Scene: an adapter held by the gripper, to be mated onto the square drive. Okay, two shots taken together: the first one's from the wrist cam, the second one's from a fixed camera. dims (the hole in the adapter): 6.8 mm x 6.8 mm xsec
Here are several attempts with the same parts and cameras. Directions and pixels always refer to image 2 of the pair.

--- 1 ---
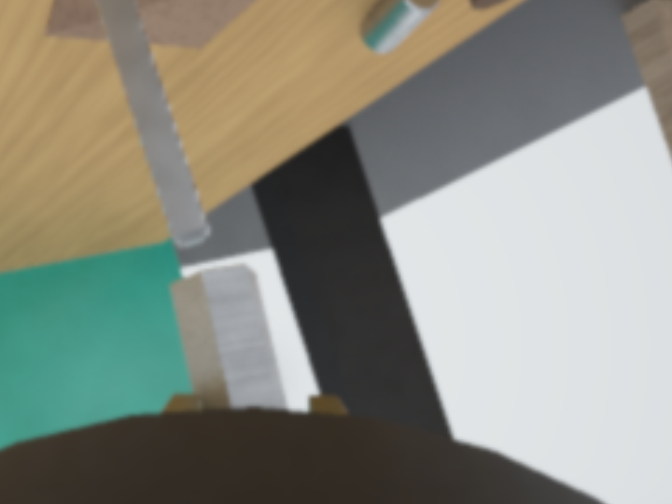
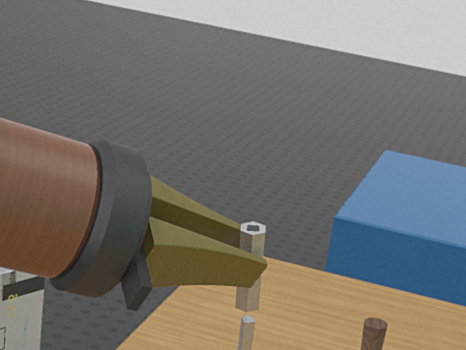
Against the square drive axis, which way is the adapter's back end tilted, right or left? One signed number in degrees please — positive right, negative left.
-3
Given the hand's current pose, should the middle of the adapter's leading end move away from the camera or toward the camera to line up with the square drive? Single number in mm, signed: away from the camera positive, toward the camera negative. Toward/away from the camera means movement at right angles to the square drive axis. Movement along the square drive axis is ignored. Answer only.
-0.7
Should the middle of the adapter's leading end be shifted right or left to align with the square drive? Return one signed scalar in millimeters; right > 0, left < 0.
+1.8

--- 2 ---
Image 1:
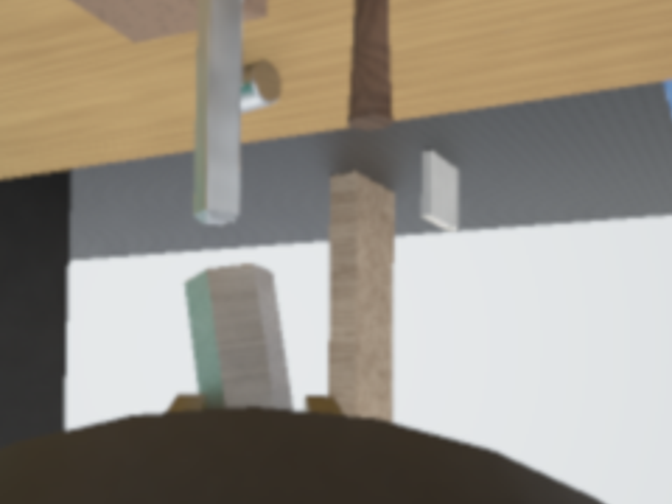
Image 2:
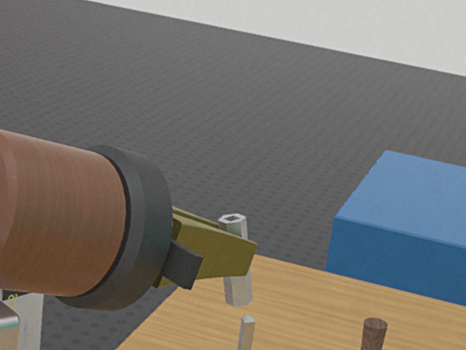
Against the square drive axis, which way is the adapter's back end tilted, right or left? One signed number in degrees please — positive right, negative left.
-12
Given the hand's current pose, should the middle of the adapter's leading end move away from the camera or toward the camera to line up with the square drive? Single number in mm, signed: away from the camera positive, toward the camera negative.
+2.8
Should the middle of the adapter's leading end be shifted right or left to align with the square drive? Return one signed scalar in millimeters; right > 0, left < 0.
+6.4

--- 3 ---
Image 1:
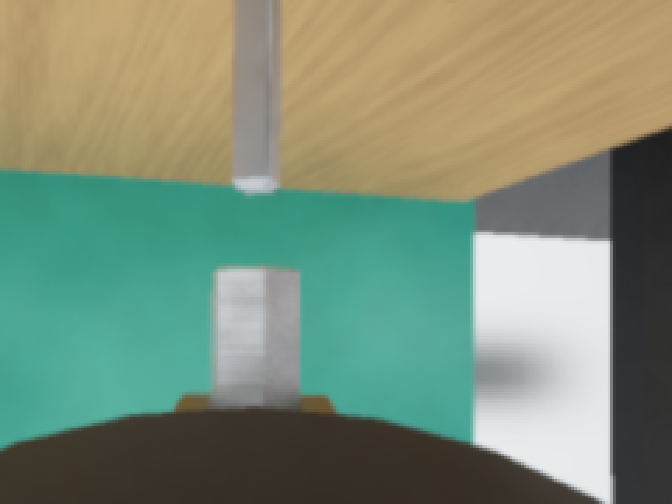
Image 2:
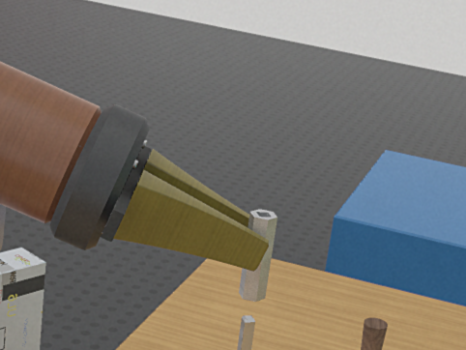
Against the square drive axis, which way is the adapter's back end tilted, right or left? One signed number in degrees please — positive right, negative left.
0
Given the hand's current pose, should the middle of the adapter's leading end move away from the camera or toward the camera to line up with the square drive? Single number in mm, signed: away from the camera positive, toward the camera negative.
0.0
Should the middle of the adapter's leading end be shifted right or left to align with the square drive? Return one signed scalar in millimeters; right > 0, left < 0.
0.0

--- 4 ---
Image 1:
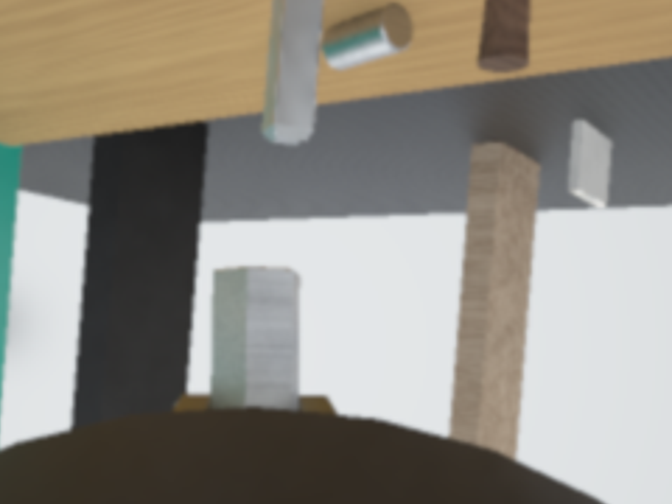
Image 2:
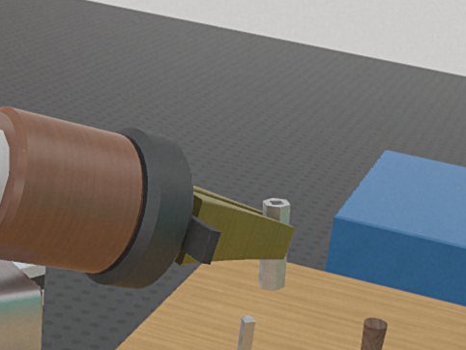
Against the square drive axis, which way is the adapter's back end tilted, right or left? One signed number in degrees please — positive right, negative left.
-4
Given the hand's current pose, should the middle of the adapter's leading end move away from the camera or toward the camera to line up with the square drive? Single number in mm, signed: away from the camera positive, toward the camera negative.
-3.9
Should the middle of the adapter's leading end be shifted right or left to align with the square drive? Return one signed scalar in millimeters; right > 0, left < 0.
-9.8
